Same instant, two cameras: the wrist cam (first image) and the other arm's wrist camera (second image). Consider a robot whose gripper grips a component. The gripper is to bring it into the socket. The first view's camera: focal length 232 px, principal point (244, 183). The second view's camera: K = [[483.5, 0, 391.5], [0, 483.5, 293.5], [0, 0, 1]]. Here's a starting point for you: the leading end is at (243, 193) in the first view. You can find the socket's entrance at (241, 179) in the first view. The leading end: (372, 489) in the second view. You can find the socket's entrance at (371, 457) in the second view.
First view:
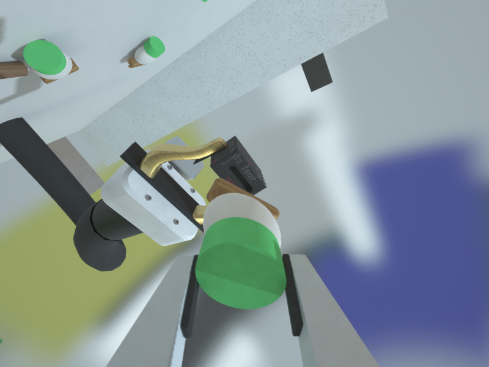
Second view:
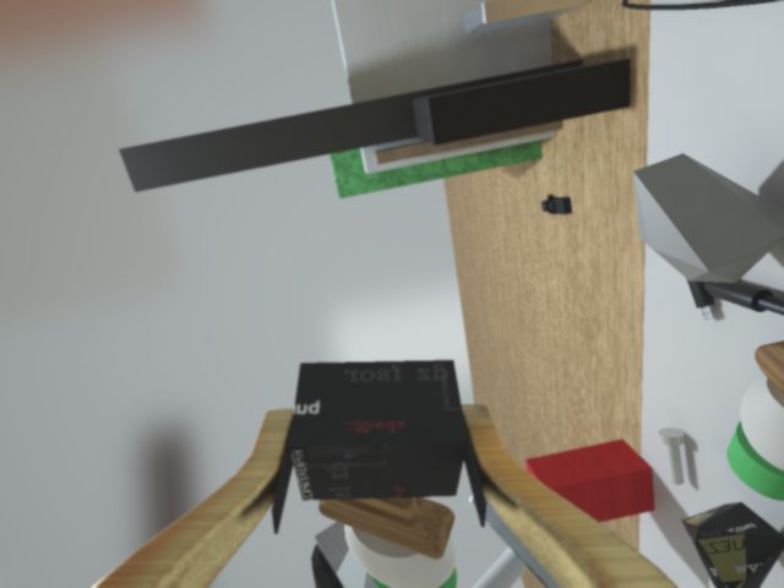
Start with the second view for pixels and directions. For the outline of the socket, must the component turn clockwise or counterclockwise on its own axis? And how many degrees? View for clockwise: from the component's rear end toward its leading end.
25.5° clockwise

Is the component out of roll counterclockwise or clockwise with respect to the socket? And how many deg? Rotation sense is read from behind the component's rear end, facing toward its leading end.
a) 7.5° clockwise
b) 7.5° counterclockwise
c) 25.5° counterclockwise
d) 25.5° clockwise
c

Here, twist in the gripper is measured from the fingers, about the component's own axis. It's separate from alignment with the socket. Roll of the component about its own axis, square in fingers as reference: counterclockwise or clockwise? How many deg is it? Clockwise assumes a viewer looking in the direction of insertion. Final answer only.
30.2° clockwise

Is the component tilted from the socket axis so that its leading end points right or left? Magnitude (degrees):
12.2° left

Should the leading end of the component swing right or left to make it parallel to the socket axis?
right
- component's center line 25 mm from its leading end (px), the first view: (243, 211)
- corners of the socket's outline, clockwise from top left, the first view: (227, 168), (233, 164), (254, 190), (248, 193)
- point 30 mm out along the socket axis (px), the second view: (373, 507)
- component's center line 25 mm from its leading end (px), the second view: (390, 523)
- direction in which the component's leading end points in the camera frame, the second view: [-0.20, -0.71, -0.67]
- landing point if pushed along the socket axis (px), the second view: (371, 457)
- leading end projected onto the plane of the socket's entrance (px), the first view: (241, 179)

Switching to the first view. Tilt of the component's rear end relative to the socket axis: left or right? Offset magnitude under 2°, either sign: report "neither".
left

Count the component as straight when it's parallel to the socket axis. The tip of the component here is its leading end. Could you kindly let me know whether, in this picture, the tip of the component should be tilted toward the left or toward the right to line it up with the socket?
The tip should be tilted toward the left.
